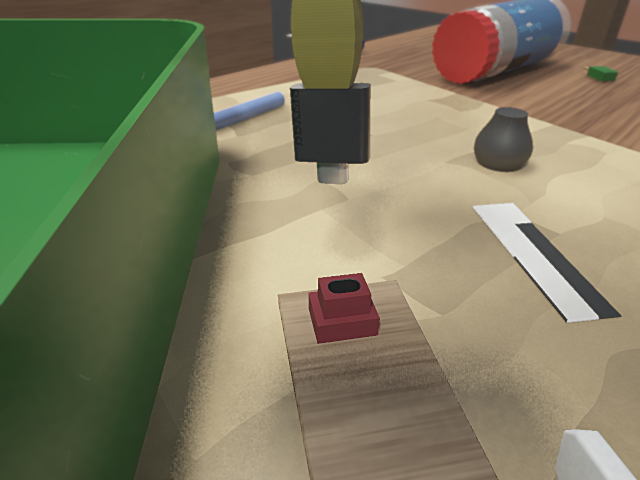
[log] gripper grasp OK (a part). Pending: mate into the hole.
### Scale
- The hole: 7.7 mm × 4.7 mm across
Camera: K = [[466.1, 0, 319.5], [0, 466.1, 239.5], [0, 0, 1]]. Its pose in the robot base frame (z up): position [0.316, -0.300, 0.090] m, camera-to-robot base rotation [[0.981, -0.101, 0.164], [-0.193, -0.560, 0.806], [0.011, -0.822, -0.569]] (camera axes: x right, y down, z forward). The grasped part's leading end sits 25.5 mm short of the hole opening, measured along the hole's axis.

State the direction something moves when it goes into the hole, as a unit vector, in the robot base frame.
[0.00, 0.00, -1.00]
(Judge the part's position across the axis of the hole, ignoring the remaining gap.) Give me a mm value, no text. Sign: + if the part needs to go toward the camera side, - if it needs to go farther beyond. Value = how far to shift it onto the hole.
6
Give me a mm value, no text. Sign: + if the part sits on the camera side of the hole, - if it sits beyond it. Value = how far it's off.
-6
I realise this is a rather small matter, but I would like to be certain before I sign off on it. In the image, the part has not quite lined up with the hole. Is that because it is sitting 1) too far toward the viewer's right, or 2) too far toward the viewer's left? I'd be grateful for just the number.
2
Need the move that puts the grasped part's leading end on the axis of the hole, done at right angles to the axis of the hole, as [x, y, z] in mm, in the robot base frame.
[2.0, -6.4, 0.0]
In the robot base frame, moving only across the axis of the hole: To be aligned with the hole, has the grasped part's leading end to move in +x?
Yes
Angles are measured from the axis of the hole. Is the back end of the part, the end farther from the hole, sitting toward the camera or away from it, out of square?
Away from it
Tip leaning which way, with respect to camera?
Toward the camera.
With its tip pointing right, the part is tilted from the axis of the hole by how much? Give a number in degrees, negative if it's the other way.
+3.5
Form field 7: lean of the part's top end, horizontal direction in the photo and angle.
Left, 3.5°
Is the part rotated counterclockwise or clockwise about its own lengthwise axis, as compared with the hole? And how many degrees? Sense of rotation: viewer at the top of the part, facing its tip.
Clockwise, 24.9 degrees
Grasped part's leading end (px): [333, 180]
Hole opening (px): [344, 285]
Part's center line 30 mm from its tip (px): [328, 34]
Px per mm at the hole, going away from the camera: 2.7
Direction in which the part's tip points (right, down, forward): [0.04, 0.88, 0.47]
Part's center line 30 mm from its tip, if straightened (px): [337, 36]
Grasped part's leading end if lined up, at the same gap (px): [348, 193]
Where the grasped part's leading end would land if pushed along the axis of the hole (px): [330, 270]
